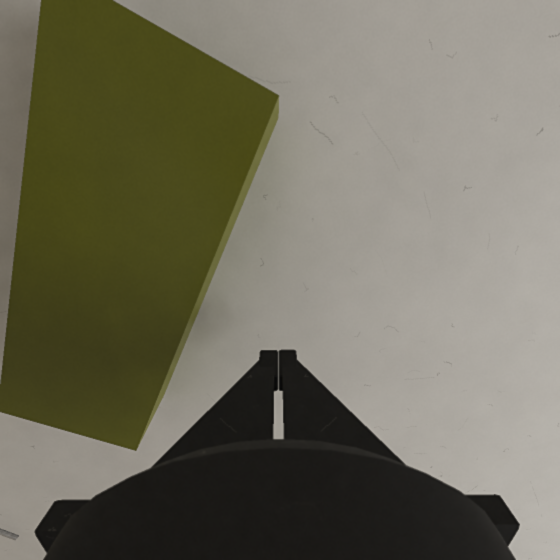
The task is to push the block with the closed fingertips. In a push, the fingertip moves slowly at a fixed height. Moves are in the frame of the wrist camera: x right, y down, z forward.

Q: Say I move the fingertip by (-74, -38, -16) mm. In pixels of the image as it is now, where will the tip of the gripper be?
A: (78, 267)

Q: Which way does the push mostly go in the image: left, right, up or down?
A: left

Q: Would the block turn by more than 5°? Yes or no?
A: No

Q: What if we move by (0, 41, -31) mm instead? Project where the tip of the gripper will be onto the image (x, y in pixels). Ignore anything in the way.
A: (277, 515)

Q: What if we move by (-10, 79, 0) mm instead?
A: (256, 538)

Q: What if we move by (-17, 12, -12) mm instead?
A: (234, 397)

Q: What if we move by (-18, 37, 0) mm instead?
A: (235, 441)

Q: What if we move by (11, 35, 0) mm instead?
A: (304, 436)

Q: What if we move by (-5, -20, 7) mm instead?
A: (267, 308)

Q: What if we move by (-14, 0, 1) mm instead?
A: (246, 356)
